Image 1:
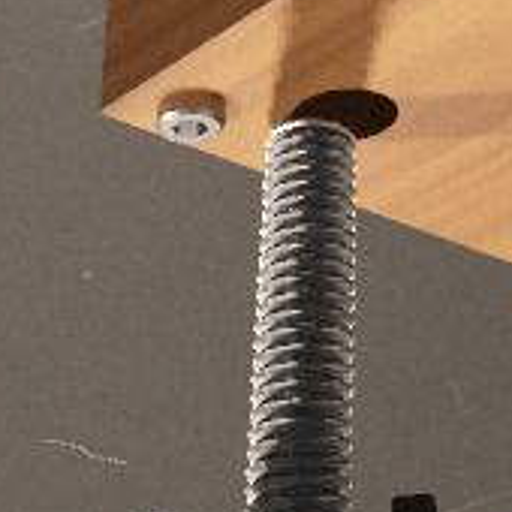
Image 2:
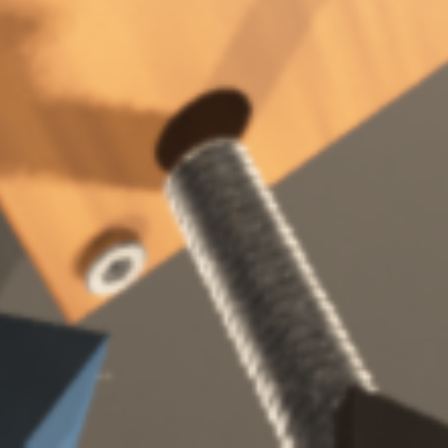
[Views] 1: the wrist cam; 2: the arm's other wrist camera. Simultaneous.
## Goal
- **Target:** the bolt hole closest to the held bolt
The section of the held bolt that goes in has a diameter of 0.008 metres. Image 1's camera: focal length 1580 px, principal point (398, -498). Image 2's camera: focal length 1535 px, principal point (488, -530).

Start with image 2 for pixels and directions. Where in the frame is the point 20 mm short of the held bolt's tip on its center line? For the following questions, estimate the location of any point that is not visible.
(303, 364)

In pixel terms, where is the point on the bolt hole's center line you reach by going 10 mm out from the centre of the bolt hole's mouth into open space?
(254, 214)

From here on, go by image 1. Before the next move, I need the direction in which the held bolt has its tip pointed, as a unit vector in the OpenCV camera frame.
[0.00, -0.66, 0.75]

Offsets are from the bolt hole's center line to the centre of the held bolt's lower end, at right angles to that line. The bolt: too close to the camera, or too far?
Too far

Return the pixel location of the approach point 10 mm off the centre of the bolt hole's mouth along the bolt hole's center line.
(351, 231)

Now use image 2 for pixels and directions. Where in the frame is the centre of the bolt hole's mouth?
(204, 131)

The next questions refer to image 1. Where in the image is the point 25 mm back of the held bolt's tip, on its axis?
(299, 459)

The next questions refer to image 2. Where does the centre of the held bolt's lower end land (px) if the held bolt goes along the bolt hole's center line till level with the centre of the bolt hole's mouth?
(198, 159)

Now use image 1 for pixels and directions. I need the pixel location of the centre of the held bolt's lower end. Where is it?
(312, 138)

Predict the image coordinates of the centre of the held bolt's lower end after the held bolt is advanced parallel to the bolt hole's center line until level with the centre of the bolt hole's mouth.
(311, 123)

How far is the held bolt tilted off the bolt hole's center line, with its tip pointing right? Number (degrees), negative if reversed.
4

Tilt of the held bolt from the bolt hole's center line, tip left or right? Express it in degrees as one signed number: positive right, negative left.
4

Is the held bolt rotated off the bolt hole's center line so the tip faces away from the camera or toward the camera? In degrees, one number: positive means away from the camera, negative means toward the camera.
0

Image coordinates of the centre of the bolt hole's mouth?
(345, 115)

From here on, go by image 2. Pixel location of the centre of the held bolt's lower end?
(204, 169)

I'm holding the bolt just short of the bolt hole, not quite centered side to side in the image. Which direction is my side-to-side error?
Leftward.

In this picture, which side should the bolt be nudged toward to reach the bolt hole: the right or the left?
It should be nudged toward the right.
